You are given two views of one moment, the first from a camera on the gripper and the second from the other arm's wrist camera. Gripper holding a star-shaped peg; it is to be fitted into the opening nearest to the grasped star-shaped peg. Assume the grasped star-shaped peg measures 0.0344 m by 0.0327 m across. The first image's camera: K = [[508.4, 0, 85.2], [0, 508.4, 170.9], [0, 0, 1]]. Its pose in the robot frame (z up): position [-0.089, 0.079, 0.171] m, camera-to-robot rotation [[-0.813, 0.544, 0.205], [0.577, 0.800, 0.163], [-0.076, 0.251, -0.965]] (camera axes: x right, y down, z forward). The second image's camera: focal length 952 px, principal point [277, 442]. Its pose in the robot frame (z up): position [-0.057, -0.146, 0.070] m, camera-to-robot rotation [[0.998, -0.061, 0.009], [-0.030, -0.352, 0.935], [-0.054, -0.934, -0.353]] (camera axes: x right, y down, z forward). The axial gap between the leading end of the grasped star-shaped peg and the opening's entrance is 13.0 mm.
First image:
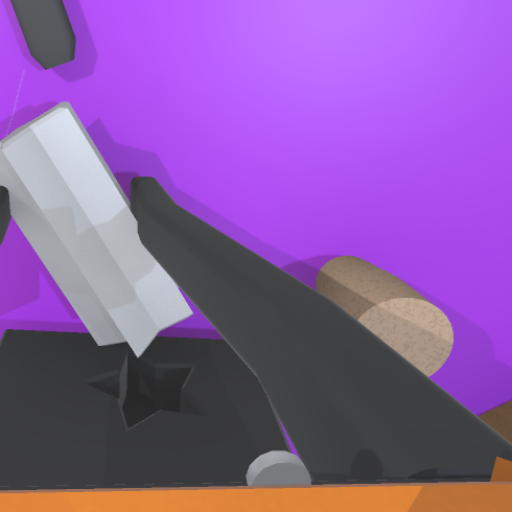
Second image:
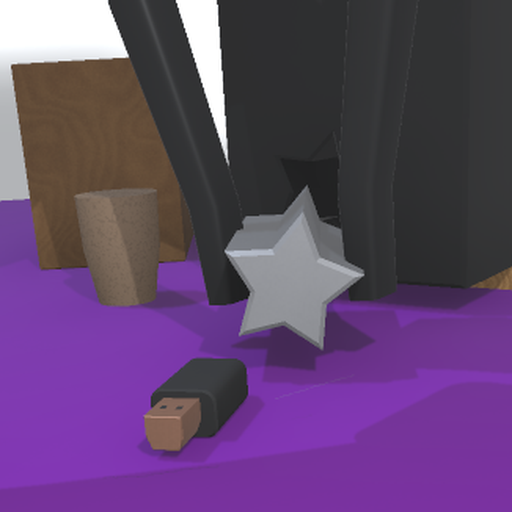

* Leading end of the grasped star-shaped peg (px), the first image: [148, 322]
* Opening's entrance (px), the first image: [147, 384]
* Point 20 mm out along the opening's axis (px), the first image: [149, 326]
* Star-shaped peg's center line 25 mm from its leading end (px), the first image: [109, 260]
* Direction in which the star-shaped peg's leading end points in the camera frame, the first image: [0.52, 0.83, 0.19]
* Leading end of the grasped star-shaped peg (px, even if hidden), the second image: [297, 242]
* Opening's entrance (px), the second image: [318, 193]
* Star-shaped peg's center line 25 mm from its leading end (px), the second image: [295, 255]
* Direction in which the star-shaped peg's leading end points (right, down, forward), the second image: [0.04, -0.34, 0.94]
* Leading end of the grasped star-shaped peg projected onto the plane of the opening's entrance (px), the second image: [318, 236]
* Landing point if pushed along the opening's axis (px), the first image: [146, 357]

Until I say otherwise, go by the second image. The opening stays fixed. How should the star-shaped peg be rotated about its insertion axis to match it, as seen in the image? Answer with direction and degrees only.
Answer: clockwise 5.9 degrees

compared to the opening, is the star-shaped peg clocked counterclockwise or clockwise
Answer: counterclockwise

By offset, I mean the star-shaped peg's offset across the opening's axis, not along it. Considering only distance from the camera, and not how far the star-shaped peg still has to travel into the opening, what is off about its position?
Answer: It is too far from the camera

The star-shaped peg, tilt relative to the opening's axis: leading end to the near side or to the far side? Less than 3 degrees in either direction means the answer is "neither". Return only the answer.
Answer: Far side

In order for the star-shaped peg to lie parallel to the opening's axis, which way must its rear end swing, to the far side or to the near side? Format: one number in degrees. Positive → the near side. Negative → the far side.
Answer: -31.0
